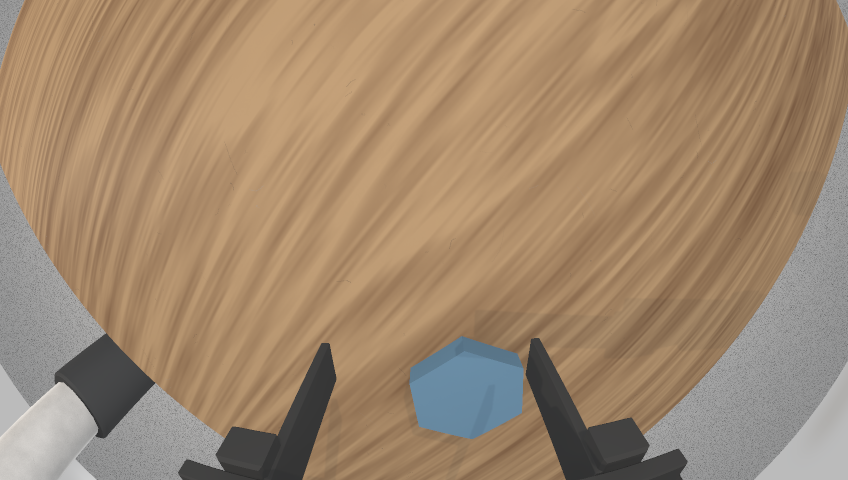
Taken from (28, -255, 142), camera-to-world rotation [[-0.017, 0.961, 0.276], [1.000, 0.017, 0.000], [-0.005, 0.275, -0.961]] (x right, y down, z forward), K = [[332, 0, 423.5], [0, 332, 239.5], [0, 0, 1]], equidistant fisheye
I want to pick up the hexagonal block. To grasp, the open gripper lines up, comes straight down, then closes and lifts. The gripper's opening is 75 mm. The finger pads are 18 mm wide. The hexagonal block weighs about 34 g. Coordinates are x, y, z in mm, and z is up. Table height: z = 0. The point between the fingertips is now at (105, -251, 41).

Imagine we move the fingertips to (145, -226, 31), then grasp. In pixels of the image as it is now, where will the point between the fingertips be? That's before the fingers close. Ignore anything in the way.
(481, 416)

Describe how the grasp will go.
The fingers miss it, and close on air.
